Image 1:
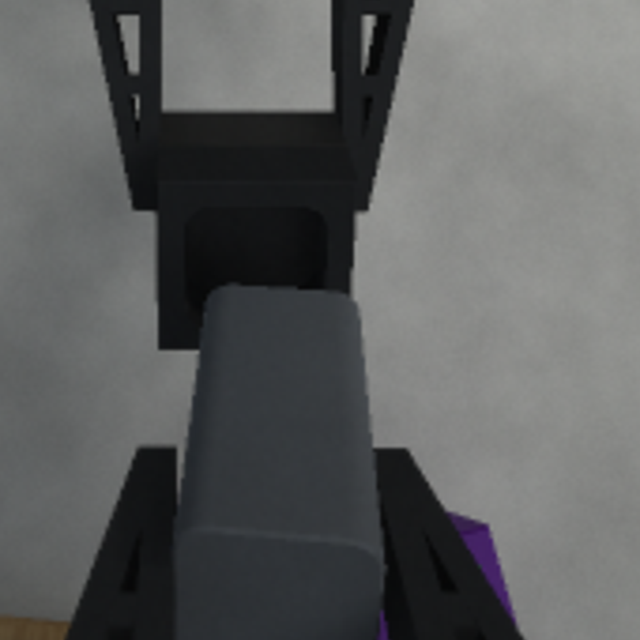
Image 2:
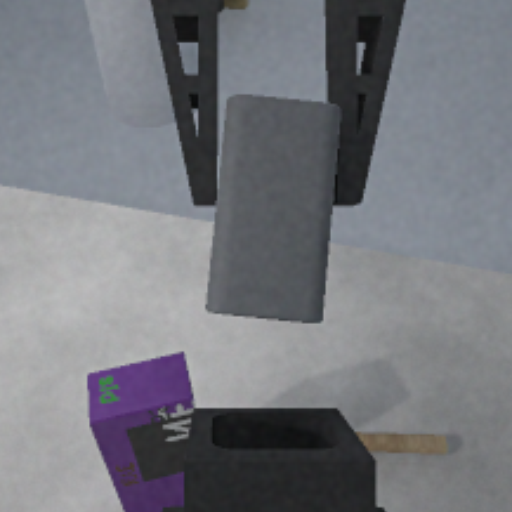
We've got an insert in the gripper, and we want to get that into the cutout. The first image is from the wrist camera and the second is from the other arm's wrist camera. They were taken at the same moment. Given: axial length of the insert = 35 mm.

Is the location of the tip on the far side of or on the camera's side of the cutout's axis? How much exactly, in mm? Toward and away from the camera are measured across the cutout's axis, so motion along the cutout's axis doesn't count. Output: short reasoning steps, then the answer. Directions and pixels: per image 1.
Image 1: tip at [280, 349], cutout at [255, 269]
Image 2: tip at [261, 314], cutout at [271, 429]
Let g be the gap along the axis, d the offset away from image 1's camera, and s the offset to the right in image 1
s ≈ 2.1 mm
In image 1 it looks 9.9 mm out along the axis: 0.56 g + 0.83 d - 0.01 s = 9.9
In image 2 it looks 18.6 mm out along the axis: 0.96 g + 0.28 d - 0.06 s = 18.6
Solving: g = 19.9 mm, d = -1.5 mm
=> camera's side, 1.5 mm
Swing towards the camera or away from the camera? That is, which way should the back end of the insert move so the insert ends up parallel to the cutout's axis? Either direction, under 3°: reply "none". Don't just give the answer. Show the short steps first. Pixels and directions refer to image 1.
If it were straight, the insert would be seen about 39° from end-on
It's seen about 40° from end-on
Its back end leans 40 - 39 = 1° away from the camera, so its tip points towards the camera
=> none
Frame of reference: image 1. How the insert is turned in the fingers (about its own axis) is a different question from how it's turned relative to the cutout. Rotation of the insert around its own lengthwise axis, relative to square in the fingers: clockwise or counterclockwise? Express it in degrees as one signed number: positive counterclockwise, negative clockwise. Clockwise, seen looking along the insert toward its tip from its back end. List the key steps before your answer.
Across its tip, its midline runs from [205, 344] to [357, 355]
Square in the fingers, that would run from [205, 344] to [357, 355]
So it's rolled about 0°
=> 0
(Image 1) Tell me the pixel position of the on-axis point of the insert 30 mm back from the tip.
[276, 562]
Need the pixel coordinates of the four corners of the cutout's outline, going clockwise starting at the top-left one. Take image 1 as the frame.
[183, 206], [329, 206], [323, 329], [183, 329]
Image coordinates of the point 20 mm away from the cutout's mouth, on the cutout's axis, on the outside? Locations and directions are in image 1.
[264, 362]
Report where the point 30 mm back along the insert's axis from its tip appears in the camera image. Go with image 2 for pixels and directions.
[277, 141]
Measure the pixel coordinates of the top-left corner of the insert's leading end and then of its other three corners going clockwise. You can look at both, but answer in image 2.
[207, 304], [308, 315], [326, 325], [204, 312]
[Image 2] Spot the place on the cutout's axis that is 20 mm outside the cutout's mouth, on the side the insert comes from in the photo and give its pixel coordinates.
[271, 313]
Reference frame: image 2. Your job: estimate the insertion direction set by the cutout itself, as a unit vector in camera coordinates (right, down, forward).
[0.00, 1.00, -0.04]
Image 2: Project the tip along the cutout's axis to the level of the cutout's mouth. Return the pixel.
[261, 432]
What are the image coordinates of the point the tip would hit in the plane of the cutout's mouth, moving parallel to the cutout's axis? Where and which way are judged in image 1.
[268, 258]
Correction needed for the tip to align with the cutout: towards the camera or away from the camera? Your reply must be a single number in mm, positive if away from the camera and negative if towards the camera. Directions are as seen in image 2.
2.0
